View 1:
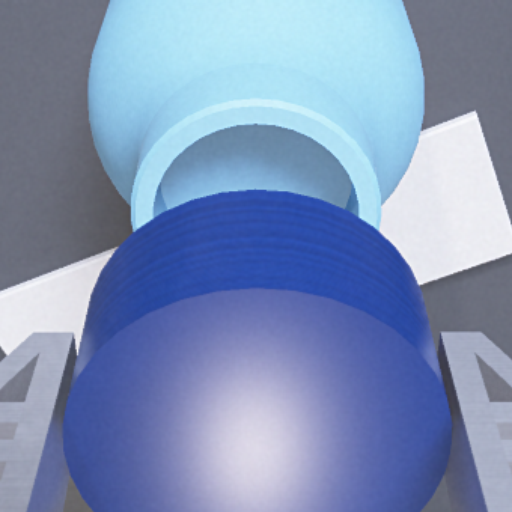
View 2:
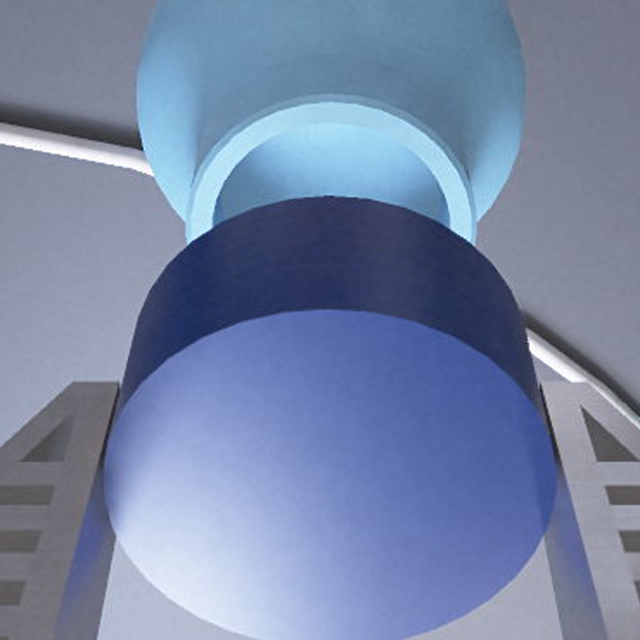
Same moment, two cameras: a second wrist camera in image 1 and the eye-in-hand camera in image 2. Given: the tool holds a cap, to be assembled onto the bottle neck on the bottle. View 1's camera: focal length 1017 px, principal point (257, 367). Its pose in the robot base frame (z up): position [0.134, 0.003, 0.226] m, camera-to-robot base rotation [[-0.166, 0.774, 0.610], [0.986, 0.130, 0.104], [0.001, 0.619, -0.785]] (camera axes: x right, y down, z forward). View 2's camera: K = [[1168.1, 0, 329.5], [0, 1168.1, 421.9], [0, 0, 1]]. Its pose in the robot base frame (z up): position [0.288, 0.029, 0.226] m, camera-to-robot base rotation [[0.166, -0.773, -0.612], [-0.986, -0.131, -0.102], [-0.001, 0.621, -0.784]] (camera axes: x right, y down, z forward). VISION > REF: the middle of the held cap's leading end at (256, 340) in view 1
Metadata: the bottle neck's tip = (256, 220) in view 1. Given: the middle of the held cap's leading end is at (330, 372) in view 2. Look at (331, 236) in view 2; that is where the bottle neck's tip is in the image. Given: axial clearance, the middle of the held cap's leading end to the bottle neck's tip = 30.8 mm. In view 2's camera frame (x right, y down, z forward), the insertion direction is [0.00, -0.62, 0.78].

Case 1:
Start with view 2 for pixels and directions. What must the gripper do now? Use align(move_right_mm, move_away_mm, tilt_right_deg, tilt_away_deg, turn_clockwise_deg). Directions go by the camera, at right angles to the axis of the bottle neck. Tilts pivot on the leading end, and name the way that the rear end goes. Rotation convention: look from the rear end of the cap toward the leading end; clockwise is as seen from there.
align(0.1, 0.0, 0, 0, 0)
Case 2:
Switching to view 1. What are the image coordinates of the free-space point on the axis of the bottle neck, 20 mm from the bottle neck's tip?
(256, 293)
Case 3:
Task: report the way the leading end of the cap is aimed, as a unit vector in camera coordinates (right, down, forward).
[0.00, -0.62, 0.79]
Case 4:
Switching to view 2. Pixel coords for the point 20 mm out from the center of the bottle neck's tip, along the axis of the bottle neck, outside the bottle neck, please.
(331, 319)
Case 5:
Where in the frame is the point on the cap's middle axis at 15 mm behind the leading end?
(329, 459)
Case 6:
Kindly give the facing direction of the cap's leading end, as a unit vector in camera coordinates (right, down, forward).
[0.00, -0.62, 0.78]
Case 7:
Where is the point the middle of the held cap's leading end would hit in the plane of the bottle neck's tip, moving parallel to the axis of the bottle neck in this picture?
(330, 235)
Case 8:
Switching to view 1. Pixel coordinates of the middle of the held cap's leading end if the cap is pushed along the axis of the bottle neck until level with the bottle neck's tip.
(256, 220)
